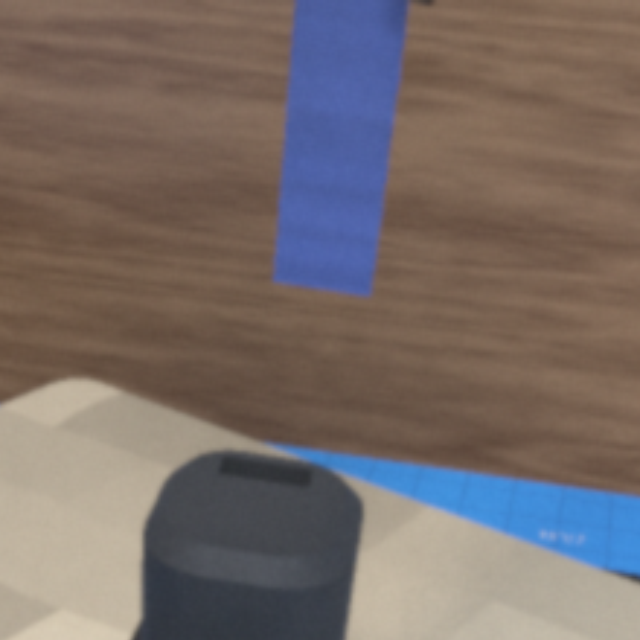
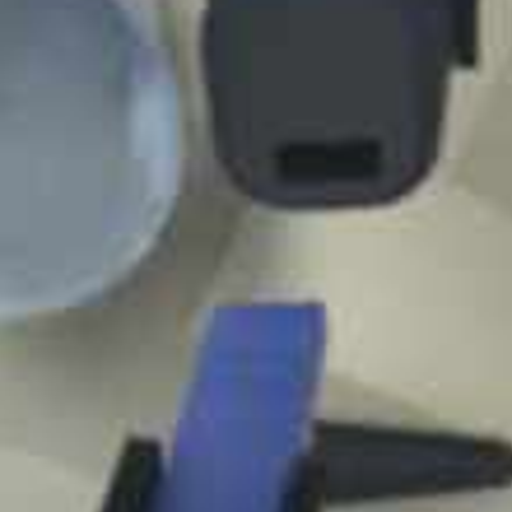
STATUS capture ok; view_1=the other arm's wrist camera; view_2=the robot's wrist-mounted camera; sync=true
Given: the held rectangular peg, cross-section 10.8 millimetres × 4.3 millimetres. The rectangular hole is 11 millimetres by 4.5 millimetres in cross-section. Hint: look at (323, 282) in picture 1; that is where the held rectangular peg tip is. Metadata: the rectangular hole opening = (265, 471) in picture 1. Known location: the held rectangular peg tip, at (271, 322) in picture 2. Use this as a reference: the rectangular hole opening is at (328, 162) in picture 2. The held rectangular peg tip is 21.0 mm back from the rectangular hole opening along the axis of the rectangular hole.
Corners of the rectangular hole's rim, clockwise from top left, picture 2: (273, 144), (379, 139), (382, 180), (277, 184)
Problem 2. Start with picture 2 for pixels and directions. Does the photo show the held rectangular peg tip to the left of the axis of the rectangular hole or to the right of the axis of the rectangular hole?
Left
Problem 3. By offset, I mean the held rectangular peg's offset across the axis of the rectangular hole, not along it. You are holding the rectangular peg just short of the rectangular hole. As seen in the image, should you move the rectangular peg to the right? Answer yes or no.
Yes
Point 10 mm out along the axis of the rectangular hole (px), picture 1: (272, 393)
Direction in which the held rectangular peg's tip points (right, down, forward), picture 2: [0.10, -0.61, 0.79]
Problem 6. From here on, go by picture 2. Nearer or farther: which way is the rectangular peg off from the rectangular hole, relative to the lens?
Farther
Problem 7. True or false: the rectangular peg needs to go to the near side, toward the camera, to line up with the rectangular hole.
True
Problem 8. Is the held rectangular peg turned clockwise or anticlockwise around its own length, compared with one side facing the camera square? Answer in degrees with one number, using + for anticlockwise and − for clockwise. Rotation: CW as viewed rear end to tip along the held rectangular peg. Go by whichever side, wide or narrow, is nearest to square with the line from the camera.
19
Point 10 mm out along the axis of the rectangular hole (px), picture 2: (317, 204)
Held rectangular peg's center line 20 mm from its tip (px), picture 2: (243, 432)
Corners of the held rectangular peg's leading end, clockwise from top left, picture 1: (279, 268), (373, 283), (369, 296), (273, 281)
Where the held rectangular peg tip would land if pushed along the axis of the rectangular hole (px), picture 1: (306, 450)
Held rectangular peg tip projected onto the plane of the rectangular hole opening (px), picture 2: (297, 224)
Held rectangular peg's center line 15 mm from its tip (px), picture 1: (338, 140)
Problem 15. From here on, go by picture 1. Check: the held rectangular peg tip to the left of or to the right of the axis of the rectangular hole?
Right
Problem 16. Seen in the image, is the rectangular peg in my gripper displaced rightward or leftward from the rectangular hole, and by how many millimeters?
Rightward, 5 mm
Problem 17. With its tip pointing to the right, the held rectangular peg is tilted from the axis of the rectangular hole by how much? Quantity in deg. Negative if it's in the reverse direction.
0
